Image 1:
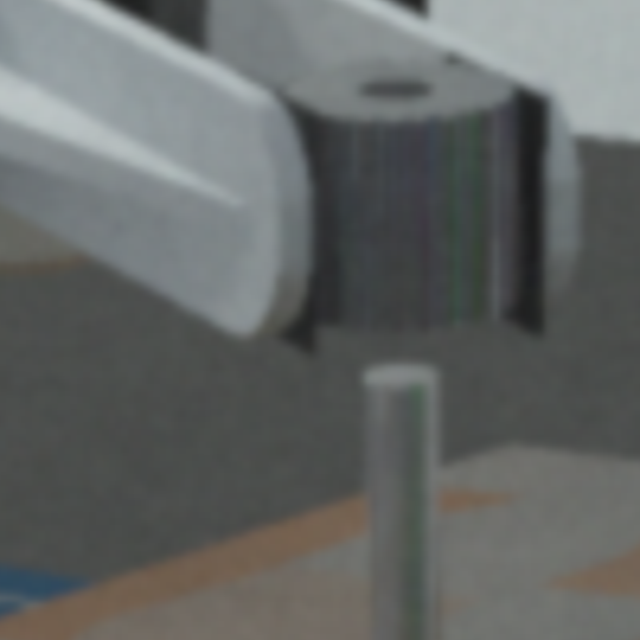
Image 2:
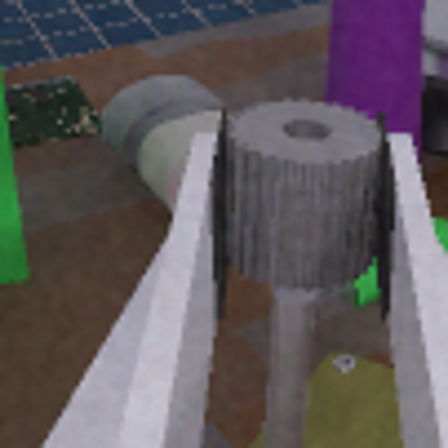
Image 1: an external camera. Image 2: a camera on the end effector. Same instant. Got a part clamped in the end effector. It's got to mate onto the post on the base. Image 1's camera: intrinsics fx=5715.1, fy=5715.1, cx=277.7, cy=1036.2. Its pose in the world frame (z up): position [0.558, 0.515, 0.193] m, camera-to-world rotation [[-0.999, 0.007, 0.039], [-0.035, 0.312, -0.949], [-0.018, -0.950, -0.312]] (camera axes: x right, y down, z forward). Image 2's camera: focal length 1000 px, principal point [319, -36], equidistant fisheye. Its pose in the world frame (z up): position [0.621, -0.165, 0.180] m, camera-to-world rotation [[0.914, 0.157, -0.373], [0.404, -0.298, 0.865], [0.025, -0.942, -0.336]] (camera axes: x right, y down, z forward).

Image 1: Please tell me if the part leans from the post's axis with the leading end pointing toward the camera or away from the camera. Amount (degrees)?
0°

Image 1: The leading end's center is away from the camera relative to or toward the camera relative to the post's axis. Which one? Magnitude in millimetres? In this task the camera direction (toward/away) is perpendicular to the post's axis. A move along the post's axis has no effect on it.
Away, 0.1 mm
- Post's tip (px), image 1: [401, 375]
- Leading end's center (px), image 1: [400, 297]
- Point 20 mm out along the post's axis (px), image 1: [398, 180]
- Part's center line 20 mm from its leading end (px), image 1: [396, 100]
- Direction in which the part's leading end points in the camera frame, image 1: [0.03, 0.91, 0.41]
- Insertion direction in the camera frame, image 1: [0.03, 0.91, 0.41]
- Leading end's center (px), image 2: [297, 251]
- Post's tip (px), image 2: [294, 292]
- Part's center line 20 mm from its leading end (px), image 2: [306, 136]
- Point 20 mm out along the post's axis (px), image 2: [302, 183]
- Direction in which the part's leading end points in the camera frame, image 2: [-0.07, 0.97, 0.25]
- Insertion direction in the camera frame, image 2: [-0.07, 0.97, 0.25]
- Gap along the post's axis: 8.0 mm
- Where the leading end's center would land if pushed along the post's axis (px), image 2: [294, 292]
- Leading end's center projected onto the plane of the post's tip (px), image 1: [401, 374]

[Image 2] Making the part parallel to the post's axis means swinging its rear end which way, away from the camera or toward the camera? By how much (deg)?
0°

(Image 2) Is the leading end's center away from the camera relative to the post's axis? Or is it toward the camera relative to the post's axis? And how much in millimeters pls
Toward, 0.1 mm
